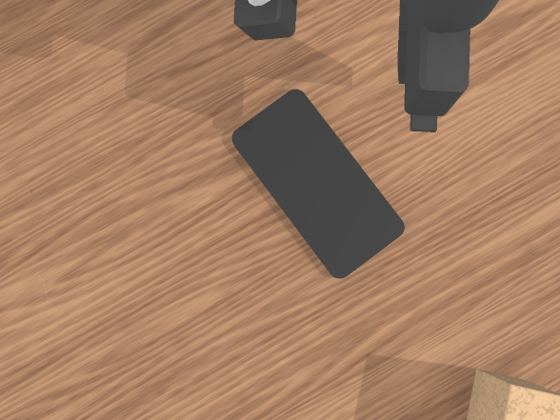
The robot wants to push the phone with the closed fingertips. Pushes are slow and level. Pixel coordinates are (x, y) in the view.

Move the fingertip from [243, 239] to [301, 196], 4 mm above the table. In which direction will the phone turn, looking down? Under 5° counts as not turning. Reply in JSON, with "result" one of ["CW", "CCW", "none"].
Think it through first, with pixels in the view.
In the view, it goes mostly right.
The center of mass is at [317, 183].
The push's line passes through the center of mass.
Pushing right, through the center of mass, slides it with almost no turn.
Answer: {"result": "none"}
